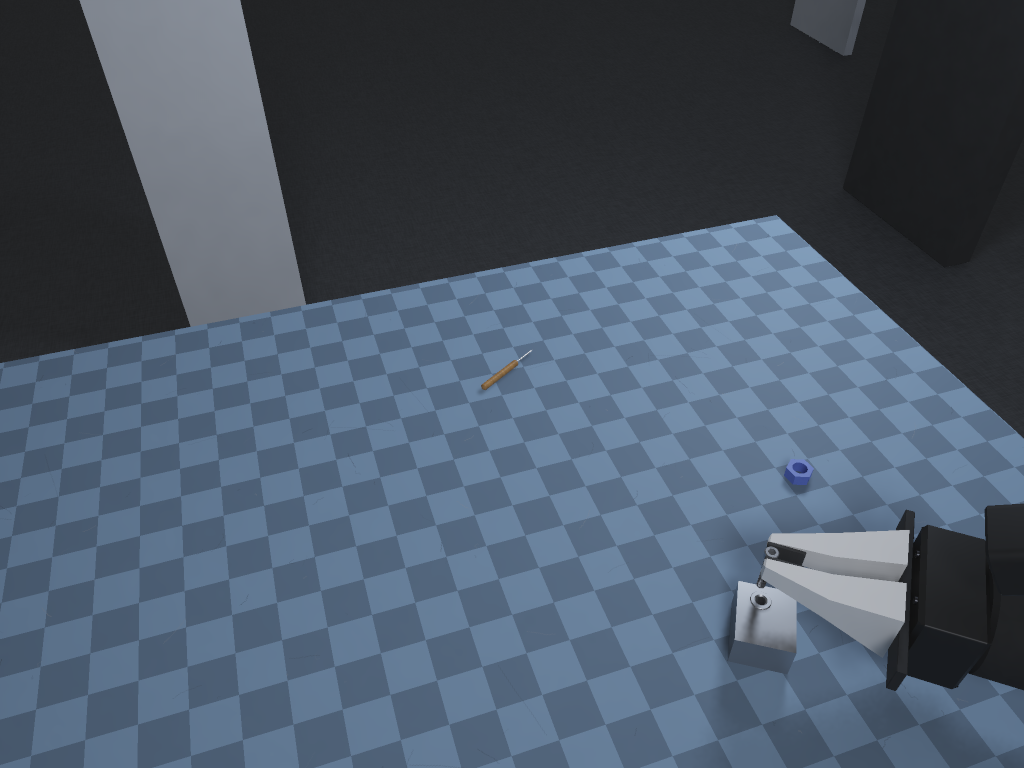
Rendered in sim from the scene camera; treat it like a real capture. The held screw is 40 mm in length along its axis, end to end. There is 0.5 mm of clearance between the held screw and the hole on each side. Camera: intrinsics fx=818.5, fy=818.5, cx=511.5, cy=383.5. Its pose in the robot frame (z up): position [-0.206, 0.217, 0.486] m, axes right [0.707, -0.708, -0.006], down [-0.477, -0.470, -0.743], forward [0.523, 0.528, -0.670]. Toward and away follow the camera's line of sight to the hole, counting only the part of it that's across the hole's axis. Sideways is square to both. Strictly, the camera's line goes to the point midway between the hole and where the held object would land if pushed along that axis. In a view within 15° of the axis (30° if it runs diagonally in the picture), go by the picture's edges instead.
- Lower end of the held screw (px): (760,585)
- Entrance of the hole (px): (761,599)
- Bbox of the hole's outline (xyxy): [755, 595, 766, 604]
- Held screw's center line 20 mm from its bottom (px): (766,568)
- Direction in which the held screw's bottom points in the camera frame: [0.03, 0.71, 0.70]
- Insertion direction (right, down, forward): [0.01, 0.74, 0.67]
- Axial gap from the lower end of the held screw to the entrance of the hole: 8.5 mm
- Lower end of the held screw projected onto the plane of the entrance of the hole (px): (758,592)
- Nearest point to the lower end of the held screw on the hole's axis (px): (763,592)
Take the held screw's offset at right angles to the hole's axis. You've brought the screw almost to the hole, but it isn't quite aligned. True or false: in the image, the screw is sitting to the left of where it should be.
True
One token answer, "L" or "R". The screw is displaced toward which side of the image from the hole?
L
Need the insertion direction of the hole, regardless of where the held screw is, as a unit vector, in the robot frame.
[0.00, 0.00, -1.00]
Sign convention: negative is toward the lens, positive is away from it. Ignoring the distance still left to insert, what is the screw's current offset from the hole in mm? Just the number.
5.2
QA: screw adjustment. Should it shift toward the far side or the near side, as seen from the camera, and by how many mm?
Near side, 5.2 mm
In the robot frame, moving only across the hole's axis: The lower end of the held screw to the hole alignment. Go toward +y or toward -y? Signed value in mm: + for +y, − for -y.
-4.7
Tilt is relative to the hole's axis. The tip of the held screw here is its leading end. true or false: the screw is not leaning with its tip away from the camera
false
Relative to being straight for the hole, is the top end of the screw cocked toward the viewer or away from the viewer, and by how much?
Toward the viewer, 3.0°
